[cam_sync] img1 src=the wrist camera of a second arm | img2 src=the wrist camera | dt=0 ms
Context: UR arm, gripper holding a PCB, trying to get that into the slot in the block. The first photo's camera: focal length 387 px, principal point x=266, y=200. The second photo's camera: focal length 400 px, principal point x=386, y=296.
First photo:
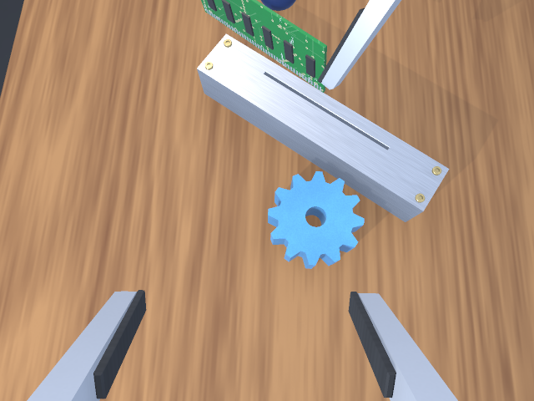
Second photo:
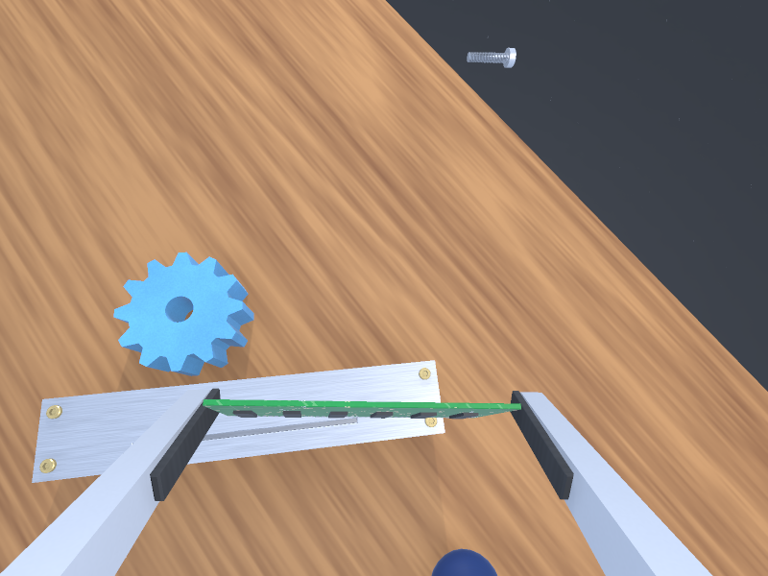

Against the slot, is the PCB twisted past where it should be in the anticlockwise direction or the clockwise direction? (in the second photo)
clockwise
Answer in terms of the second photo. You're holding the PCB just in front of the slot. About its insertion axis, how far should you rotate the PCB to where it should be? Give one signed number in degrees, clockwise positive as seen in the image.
-6°
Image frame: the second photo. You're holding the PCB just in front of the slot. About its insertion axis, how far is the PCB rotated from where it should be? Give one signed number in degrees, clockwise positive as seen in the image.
+6°
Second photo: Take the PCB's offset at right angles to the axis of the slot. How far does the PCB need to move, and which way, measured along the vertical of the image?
7 mm toward the bottom
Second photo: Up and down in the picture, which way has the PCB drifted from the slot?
Up
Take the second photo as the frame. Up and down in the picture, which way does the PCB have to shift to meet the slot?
Down
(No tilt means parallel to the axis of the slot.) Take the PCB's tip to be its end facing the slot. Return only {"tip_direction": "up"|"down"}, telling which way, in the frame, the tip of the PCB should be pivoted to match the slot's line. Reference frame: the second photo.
{"tip_direction": "up"}
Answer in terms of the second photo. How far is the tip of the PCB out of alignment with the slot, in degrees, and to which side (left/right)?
6 degrees, left
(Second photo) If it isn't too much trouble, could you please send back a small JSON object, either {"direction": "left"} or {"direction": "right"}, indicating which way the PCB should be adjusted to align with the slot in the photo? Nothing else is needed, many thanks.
{"direction": "left"}
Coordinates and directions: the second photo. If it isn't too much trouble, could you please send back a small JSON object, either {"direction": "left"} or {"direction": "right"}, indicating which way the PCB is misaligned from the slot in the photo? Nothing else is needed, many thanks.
{"direction": "right"}
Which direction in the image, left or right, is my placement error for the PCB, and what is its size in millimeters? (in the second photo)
Right, 44 mm
